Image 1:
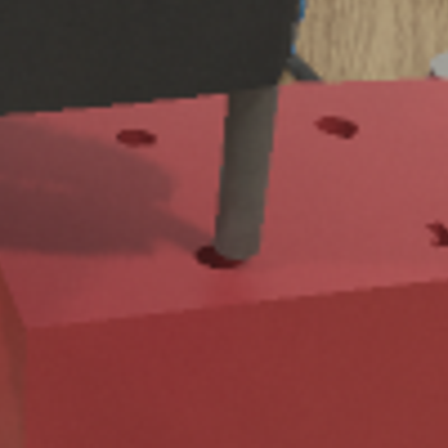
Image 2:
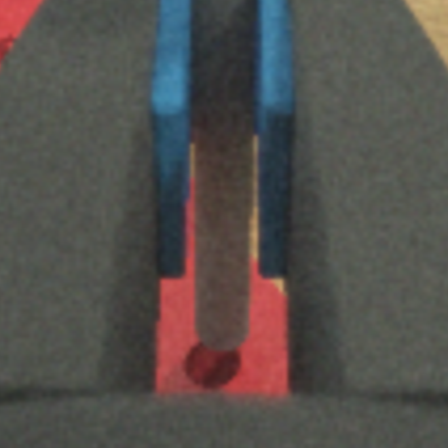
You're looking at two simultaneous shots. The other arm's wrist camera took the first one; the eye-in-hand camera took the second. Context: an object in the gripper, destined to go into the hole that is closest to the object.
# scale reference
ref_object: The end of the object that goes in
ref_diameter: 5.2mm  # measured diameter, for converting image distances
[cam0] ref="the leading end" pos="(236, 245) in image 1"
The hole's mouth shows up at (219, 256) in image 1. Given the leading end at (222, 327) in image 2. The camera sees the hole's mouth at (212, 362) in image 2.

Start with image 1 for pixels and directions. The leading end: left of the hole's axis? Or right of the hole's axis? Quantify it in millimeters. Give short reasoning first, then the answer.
Leading end at (236, 245), hole at (219, 256)
Gap along the axis ≈ 2.5 mm
Pushed straight in, it lands at (234, 264)
Its miss has a component of 16.2 px right
Scale that way ≈ 9.01 px/mm
Offset = 16.2 / 9.01 = 1.8 mm
Answer: Right, 1.8 mm
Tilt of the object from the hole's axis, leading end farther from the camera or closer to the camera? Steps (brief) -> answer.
If it were straight, the object would be seen about 61° from end-on
It's seen about 54° from end-on
Its top leans 61 - 54 = 7° closer to the camera, so its leading end points farther from the camera
Answer: Farther
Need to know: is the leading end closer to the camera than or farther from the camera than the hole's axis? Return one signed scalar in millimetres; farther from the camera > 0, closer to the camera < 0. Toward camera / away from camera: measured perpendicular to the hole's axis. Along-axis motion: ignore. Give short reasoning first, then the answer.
Image 1: leading end at (236, 245), hole at (219, 256)
Image 2: leading end at (222, 327), hole at (212, 362)
Let g be the gap along the axis, d the offset away from image 1's camera, and s the offset to the right in image 1
s ≈ 1.8 mm
In image 1 it looks 1.5 mm out along the axis: 0.87 g + 0.5 d = 1.5
In image 2 it looks 1.5 mm across the axis (right is positive): -1.0 d + 0.07 s = 1.5
Solving: g = 2.5 mm, d = -1.4 mm
Answer: -1.4
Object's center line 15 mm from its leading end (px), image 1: (249, 127)
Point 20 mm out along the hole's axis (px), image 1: (237, 89)
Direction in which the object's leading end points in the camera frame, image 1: [-0.12, 0.77, 0.63]
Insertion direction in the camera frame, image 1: [-0.13, 0.84, 0.53]
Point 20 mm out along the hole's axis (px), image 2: (183, 214)
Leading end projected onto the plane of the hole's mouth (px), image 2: (225, 344)
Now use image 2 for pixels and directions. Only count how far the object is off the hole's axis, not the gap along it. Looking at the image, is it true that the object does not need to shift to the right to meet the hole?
Yes
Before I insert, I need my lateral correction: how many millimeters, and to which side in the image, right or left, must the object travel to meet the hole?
1.5 mm, left
